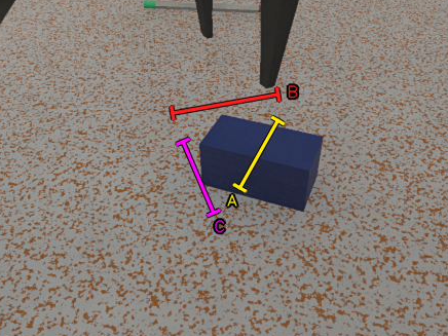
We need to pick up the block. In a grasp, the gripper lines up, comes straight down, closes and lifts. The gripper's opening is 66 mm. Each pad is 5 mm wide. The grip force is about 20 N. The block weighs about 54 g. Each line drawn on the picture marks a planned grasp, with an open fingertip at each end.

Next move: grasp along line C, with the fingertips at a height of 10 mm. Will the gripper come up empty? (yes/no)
yes
